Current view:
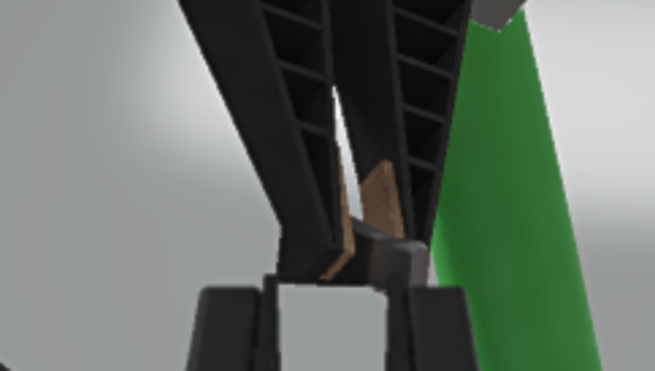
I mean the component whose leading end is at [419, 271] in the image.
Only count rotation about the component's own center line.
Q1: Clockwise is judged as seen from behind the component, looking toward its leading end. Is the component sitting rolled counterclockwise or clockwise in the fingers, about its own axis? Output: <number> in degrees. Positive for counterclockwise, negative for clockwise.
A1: -9
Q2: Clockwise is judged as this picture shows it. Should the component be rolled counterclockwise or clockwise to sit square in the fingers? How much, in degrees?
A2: 9° clockwise
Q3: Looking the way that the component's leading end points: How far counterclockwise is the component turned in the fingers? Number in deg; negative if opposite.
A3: -9
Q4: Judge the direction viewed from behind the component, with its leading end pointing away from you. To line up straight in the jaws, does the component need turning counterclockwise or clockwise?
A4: Counterclockwise
